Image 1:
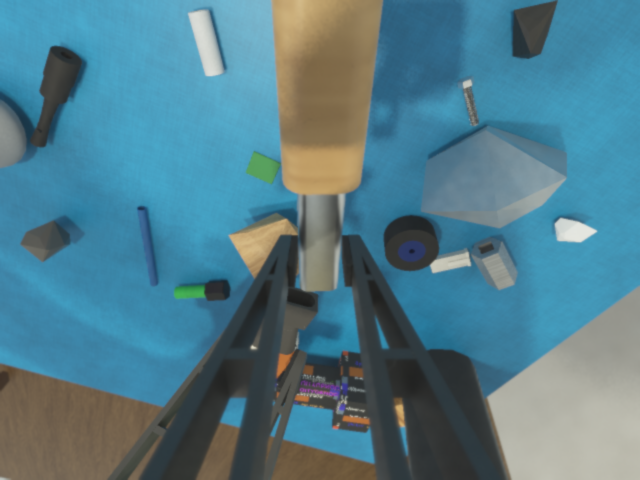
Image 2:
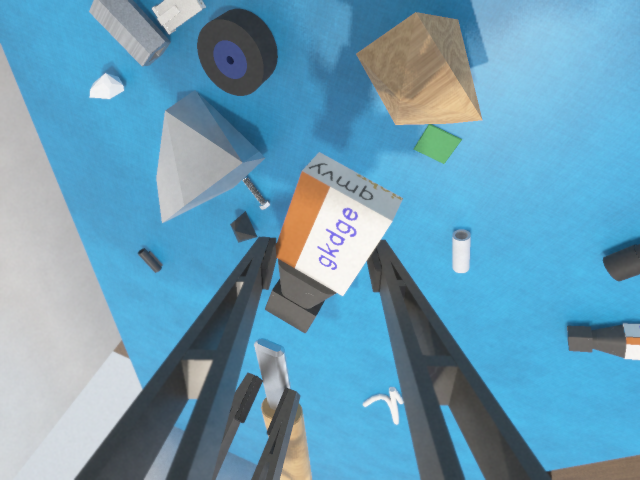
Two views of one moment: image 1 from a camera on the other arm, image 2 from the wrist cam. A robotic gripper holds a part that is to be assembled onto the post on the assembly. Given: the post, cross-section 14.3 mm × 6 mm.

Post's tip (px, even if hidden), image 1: [318, 286]
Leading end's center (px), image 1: [298, 297]
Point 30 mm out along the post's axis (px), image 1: [317, 328]
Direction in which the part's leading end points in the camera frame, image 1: [0.41, -0.66, -0.63]
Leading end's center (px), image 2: [290, 312]
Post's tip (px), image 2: [268, 345]
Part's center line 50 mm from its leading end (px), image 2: [331, 230]
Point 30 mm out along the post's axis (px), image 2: [258, 293]
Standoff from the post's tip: 17 mm
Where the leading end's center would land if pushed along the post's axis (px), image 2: [294, 339]
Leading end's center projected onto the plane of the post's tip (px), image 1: [297, 272]
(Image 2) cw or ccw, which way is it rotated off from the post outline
ccw
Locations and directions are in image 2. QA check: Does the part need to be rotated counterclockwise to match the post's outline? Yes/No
No
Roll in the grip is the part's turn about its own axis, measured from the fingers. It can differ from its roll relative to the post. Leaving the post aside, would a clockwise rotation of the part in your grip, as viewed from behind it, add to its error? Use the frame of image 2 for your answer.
Yes
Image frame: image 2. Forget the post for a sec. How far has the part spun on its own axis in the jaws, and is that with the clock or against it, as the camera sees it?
23 degrees with the clock
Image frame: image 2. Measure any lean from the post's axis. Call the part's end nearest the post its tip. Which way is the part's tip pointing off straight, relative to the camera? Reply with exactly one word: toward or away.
away
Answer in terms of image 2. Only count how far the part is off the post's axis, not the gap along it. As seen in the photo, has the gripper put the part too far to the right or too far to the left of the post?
It has put it too far to the right.
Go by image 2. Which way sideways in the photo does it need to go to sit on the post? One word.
left
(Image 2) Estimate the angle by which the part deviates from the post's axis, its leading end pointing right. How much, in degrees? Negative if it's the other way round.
-17
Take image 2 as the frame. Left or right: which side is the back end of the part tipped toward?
Right
